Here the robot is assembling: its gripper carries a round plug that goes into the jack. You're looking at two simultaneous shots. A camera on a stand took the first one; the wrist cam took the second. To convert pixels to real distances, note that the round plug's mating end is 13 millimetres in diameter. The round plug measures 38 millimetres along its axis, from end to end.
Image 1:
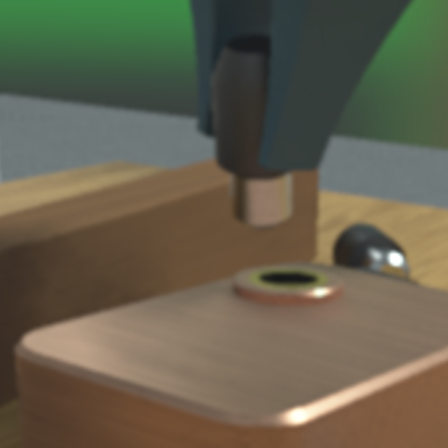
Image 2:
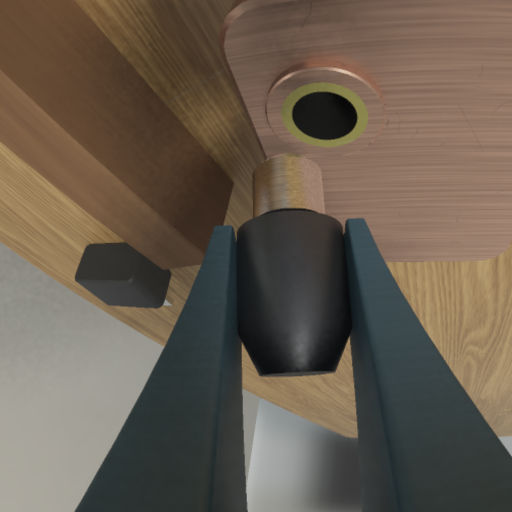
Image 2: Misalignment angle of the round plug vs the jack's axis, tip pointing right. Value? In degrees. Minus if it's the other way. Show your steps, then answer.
Tip at (286, 166)
30 mm back along its center line: (294, 323)
If it were straight, that would be at (261, 313)
The difference has a component of 33.9 px right
At about 6.27 px/mm, that's 33.9 / 6.27 = 5.4 mm
Its back end leans asin(5.4 / 30) = 10° that way, so its tip points left
=> -10
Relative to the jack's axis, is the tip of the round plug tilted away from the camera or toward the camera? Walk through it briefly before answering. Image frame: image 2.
If it were straight, the round plug would be seen about 49° from end-on
It's seen about 58° from end-on
Its back end leans 58 - 49 = 9° away from the camera, so its tip points toward the camera
=> Toward
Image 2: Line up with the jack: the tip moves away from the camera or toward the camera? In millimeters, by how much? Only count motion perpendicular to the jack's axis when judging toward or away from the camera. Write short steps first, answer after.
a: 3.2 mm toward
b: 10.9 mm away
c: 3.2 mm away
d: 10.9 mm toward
Image 2: tip at (286, 166), jack at (324, 116)
Image 1: tip at (262, 220), jack at (288, 278)
Let g be the gap along the axis, d the offset away from image 2's camera, and s the offset to the right in image 2
s ≈ -6.1 mm
In image 2 it looks 10.2 mm out along the axis: 0.66 g + 0.75 d + 0.04 s = 10.2
In image 1 it looks 12.6 mm out along the axis: 0.97 g - 0.14 d - 0.21 s = 12.6
Solving: g = 12.1 mm, d = 3.2 mm
=> a
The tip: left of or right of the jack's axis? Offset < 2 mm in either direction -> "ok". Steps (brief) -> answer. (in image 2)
Tip at (286, 166), jack at (324, 116)
Gap along the axis ≈ 12.2 mm
Pushed straight in, it lands at (293, 123)
Its miss has a component of 29.5 px left
Scale that way ≈ 4.85 px/mm
Offset = 29.5 / 4.85 = 6.1 mm
=> Left
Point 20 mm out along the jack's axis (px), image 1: (289, 187)
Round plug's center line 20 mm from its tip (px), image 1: (259, 132)
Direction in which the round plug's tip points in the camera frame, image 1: [-0.02, 0.80, 0.60]
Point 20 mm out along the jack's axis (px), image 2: (316, 192)
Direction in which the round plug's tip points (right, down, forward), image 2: [-0.05, -0.94, 0.34]
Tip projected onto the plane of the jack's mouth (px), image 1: (261, 274)
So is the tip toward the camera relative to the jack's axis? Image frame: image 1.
No
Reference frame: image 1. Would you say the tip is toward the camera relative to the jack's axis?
No
